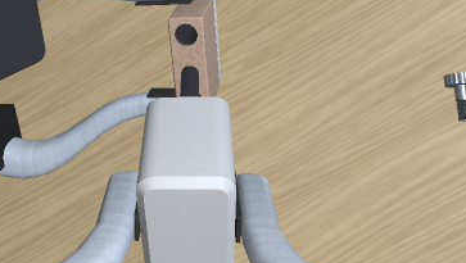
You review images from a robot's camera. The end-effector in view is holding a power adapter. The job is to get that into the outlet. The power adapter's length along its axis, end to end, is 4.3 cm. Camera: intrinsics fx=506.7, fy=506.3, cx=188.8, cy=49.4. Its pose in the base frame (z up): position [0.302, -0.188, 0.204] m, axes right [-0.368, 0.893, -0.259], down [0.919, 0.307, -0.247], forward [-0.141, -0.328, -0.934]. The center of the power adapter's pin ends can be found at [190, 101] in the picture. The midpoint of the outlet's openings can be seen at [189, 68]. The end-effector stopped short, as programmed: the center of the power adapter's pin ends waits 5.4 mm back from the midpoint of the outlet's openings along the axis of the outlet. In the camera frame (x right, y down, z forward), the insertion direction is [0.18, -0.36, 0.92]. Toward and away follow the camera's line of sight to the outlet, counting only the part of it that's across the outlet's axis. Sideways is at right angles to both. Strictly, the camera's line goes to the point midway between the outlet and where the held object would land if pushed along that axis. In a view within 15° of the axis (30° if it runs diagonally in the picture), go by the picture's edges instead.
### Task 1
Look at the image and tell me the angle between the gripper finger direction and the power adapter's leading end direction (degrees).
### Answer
15.3°
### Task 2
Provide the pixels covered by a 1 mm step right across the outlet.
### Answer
3.8
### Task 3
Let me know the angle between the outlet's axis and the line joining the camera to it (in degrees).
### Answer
25.7°
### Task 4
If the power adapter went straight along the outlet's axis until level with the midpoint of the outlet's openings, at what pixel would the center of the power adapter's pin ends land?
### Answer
[194, 92]
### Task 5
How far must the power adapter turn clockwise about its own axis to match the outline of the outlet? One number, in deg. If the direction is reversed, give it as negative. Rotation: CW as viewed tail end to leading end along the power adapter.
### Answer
-4.9
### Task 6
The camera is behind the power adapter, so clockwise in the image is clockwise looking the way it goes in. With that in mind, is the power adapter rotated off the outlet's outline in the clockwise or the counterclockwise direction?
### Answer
It's rotated off in the clockwise direction.
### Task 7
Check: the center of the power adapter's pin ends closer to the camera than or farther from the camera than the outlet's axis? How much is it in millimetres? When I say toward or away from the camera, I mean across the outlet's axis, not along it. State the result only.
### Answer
farther, 5.8 mm
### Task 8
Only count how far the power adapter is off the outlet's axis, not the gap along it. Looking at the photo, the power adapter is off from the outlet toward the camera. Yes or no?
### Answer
No
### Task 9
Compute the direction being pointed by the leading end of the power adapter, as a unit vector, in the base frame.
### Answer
[-0.63, -0.43, -0.65]
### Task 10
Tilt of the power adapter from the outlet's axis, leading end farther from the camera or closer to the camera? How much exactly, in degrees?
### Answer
closer, 8.0°
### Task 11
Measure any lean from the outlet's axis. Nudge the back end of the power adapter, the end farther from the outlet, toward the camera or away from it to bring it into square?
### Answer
Toward the camera
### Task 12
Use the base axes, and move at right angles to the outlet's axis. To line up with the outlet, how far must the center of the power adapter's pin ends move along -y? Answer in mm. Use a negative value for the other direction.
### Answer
2.5
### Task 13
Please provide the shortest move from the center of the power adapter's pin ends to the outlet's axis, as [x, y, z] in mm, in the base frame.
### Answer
[-5.1, -2.5, 4.0]
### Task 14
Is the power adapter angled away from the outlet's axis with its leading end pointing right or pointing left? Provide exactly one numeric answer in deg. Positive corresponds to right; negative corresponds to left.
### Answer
-13.2
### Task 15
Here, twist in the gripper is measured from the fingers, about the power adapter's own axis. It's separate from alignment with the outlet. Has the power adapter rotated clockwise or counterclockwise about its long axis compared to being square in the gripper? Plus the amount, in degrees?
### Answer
counterclockwise, 2.4°
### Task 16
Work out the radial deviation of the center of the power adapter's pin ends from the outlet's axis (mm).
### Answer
7.0 mm
